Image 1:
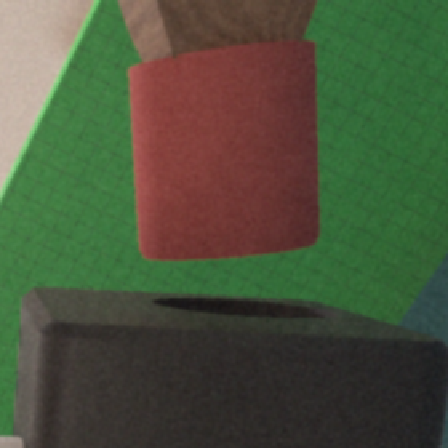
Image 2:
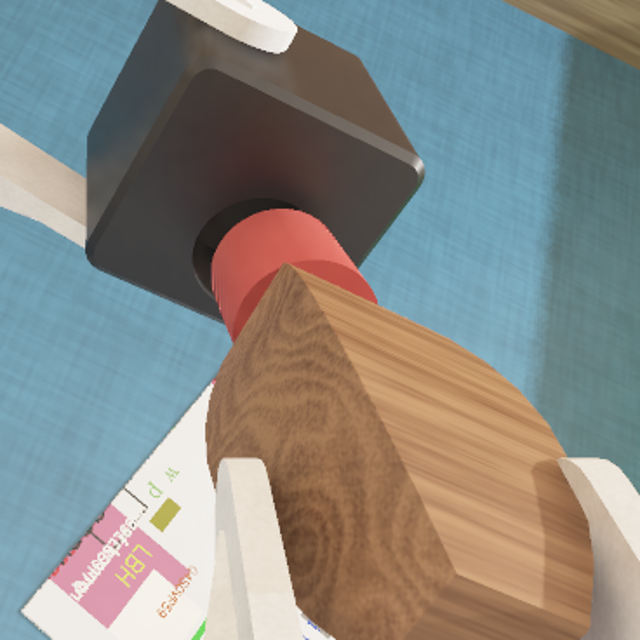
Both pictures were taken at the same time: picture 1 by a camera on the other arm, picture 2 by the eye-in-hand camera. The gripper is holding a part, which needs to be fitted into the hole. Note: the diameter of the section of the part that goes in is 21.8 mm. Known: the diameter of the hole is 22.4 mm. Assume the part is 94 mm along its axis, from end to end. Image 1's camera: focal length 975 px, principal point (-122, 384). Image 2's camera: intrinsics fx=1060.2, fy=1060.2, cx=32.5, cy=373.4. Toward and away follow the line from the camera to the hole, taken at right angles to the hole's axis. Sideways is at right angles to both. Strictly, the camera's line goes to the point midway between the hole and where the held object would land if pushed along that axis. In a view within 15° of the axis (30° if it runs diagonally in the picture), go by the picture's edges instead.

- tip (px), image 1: (227, 250)
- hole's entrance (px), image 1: (241, 307)
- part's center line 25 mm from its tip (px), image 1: (219, 47)
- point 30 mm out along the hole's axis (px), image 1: (268, 64)
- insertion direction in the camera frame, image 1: [-0.04, 0.98, 0.19]
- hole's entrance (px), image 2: (256, 255)
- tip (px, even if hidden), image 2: (273, 268)
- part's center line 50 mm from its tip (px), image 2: (353, 414)
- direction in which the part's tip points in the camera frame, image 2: [0.00, -0.46, 0.89]
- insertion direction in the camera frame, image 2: [0.05, -0.58, 0.81]
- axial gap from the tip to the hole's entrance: 7 mm
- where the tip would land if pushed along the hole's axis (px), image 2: (268, 247)
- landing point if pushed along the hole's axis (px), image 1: (221, 305)
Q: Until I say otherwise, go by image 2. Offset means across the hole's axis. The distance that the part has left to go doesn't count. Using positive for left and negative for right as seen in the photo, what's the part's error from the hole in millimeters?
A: -2 mm
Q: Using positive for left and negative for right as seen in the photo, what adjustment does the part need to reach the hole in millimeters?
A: +2 mm
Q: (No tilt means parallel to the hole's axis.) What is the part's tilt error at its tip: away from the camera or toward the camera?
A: The tip is off by 7° away from the camera.
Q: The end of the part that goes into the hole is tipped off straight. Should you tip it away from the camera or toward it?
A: toward
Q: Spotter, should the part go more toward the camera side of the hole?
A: No
